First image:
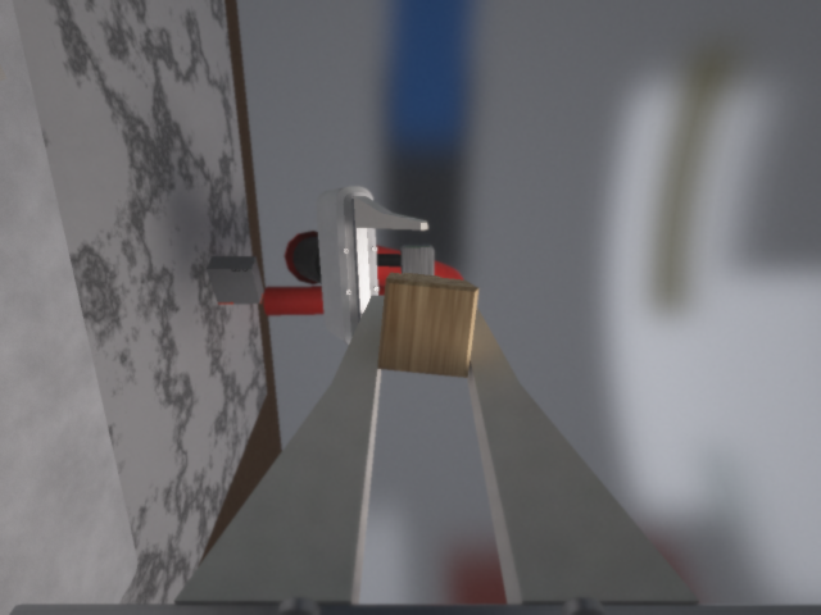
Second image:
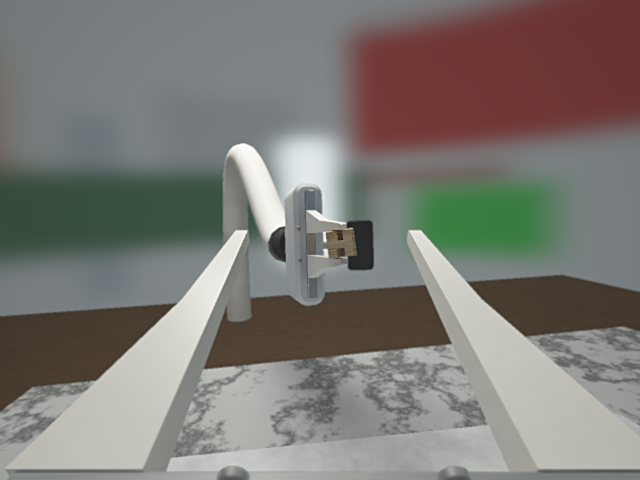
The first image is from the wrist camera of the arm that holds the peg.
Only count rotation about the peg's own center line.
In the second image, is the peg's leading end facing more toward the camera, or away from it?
toward
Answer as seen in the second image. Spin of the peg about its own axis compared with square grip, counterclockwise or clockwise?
counterclockwise
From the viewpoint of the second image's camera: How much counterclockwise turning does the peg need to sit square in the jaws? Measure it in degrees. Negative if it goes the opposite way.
-6
